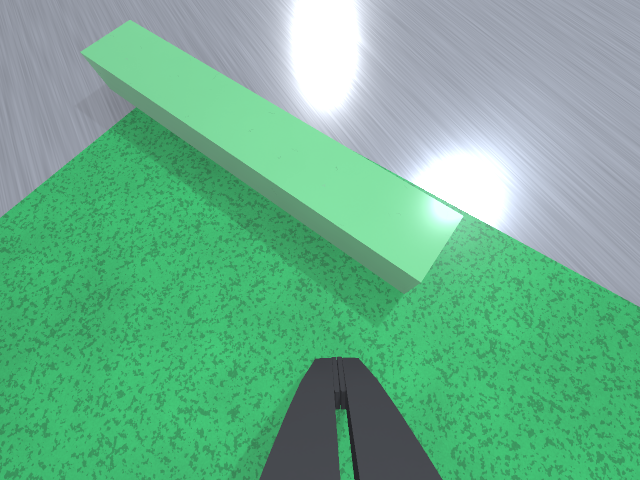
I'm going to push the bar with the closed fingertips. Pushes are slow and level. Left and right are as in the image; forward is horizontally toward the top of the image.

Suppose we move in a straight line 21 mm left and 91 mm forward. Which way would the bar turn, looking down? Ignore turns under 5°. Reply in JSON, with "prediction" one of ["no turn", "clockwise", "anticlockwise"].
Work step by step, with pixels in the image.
The push goes from (336, 364) to (293, 178).
In the image, it goes mostly up.
The center of mass is at (249, 138). Projected to the push's height, it's at (251, 146).
The push's line passes right of the center of mass.
Pushing up, right of the center of mass, turns it counterclockwise.
Answer: {"prediction": "anticlockwise"}
